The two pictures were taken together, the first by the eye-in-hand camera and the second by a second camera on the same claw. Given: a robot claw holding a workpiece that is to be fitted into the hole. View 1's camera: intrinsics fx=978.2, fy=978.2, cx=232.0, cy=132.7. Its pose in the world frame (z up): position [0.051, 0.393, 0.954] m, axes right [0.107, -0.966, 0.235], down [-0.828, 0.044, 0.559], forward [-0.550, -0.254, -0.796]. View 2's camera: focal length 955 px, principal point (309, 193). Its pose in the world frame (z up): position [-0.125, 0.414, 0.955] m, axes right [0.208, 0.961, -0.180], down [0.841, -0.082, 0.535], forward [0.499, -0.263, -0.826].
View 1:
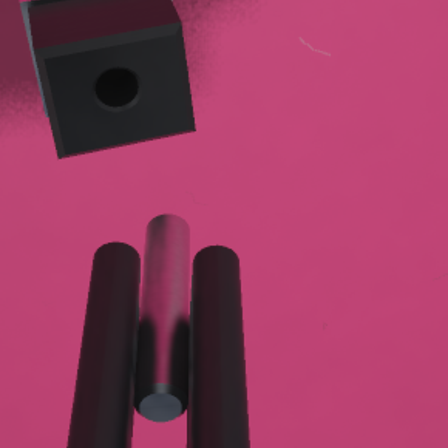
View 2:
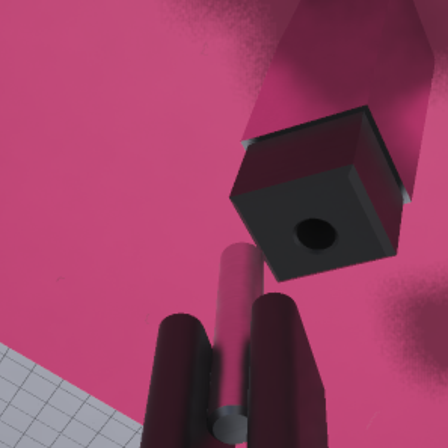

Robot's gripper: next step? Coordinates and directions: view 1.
Tilt the workpiece's rear end 11° to the right, pivoting on its tip. Move the workpiece 1.6 mm to the left and 14.4 mm toward the viewer. Then slide it straight in.
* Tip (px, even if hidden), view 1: (168, 228)
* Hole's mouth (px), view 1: (117, 89)
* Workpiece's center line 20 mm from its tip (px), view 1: (164, 317)
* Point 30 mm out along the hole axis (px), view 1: (145, 189)
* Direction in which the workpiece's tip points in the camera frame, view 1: [-0.03, -0.53, 0.85]
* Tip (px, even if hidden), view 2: (242, 257)
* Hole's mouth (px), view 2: (315, 236)
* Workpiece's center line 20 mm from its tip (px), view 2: (238, 342)
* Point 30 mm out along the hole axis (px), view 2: (286, 358)
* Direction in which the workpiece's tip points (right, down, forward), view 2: [-0.03, -0.53, 0.85]
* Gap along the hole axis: 21.0 mm
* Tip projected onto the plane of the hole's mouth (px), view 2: (267, 178)
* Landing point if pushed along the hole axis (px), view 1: (146, 157)
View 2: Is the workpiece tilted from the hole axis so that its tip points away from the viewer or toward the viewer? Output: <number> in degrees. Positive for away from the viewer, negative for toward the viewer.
7
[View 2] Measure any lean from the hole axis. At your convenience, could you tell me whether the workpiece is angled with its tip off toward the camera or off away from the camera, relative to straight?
Away
